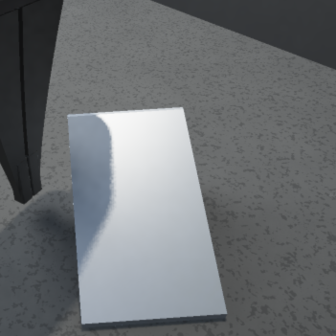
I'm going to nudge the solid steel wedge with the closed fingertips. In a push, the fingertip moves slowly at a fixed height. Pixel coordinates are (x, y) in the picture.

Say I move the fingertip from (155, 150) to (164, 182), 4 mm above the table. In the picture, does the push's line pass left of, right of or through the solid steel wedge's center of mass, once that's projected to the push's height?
Right of it

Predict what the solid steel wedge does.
It slides, and turns clockwise by about 15° (seen from above).
